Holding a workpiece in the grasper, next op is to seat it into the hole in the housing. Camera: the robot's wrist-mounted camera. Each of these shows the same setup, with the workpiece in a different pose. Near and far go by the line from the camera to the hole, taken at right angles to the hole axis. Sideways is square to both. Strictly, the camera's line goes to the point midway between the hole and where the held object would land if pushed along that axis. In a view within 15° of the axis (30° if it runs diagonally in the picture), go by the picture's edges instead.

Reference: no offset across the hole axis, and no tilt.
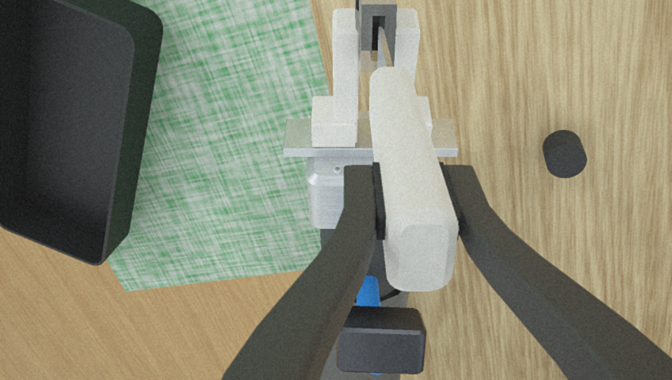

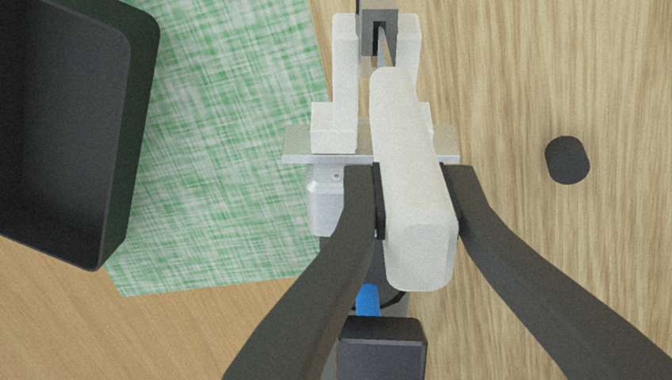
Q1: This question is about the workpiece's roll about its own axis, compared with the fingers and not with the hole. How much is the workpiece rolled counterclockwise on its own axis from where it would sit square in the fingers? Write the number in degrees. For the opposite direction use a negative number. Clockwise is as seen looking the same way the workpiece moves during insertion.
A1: -0.1

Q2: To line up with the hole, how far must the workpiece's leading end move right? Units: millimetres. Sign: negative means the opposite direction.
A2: -0.1

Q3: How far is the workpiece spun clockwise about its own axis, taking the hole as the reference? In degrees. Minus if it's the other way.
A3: 0.0
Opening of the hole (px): [378, 44]

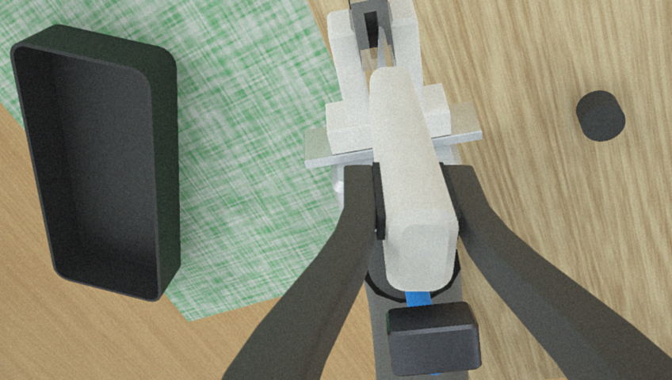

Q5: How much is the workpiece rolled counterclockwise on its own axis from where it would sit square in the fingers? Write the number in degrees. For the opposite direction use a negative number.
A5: 0.0

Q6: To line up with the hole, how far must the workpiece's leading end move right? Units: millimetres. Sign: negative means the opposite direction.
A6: -1.4

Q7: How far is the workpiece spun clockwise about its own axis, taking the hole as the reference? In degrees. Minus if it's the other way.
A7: 10.9
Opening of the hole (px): [373, 35]

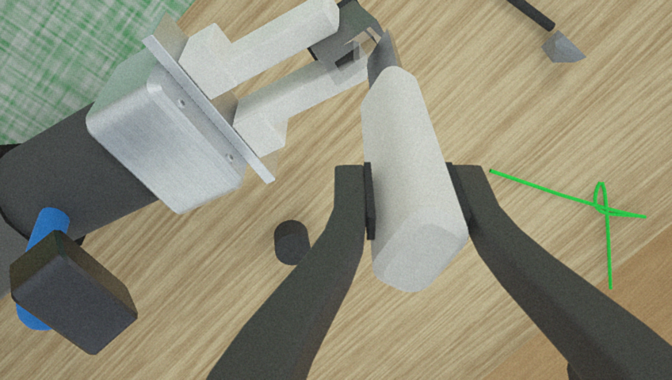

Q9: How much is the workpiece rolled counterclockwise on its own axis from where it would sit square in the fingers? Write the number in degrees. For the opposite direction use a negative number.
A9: -30.7

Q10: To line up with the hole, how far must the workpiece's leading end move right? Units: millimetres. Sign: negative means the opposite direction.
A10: -7.8

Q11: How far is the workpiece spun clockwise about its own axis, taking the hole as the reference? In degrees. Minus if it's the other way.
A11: -28.2
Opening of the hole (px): [356, 54]

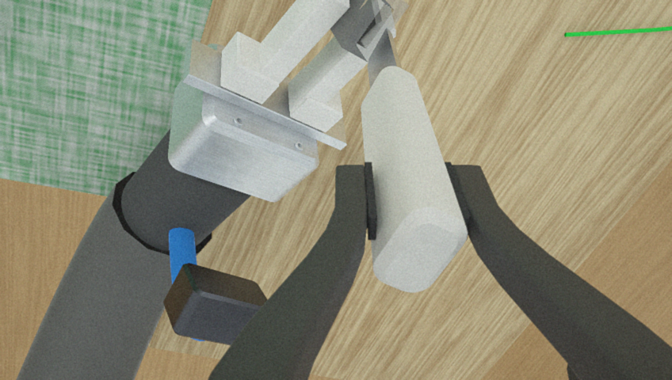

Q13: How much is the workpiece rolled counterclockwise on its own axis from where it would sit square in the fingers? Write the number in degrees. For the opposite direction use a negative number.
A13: -27.8

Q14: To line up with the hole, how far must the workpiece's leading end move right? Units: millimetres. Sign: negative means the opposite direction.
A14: 3.1

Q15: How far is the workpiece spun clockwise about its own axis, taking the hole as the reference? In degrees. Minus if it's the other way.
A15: -6.9
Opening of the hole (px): [375, 26]

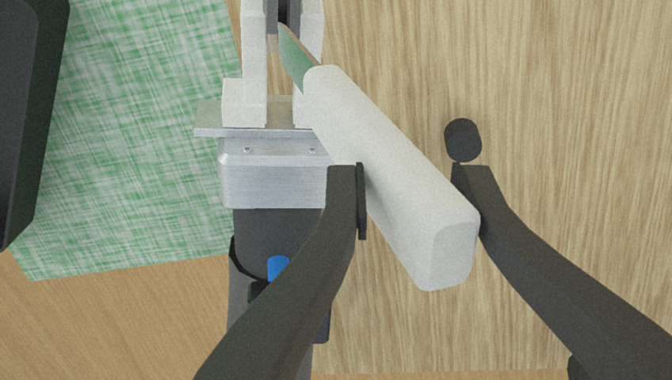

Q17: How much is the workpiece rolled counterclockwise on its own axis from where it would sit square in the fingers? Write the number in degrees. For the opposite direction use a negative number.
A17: -0.3

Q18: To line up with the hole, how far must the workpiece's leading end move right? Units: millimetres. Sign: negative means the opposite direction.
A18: 2.3

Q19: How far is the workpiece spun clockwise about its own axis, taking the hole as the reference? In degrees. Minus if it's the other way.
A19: -4.1
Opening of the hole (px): [283, 21]

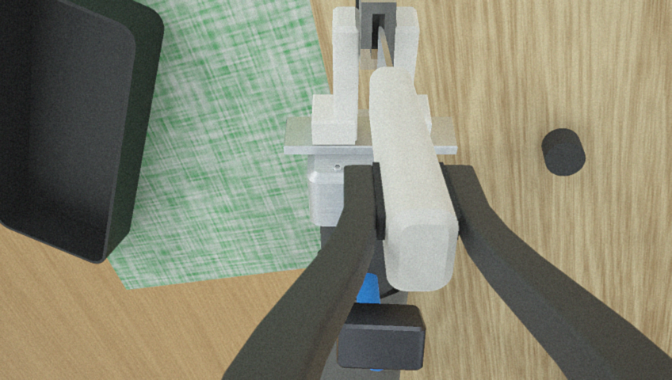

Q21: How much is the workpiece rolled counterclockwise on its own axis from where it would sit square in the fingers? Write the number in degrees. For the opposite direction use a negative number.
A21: 0.0

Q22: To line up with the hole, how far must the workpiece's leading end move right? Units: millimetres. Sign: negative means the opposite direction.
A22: 0.1

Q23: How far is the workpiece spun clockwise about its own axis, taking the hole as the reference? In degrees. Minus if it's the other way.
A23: 0.0
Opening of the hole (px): [377, 37]
